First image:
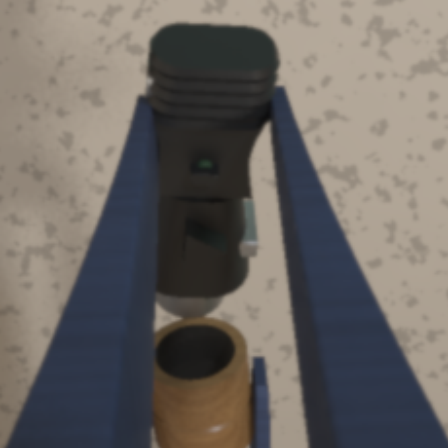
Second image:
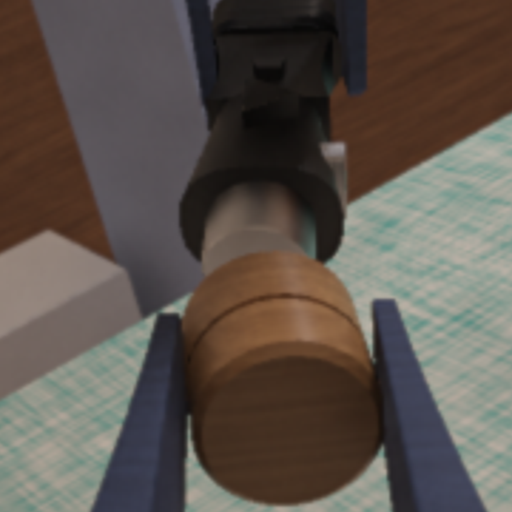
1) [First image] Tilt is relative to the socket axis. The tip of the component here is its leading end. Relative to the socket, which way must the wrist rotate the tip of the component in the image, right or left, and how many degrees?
Right, 9 degrees
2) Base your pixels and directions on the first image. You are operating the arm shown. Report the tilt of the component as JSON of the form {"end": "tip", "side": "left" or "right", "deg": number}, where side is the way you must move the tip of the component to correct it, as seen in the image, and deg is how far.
{"end": "tip", "side": "right", "deg": 9}
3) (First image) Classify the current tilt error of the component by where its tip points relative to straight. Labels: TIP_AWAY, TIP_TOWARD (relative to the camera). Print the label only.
TIP_AWAY
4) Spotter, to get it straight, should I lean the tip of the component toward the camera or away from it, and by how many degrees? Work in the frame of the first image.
Toward the camera, 15°
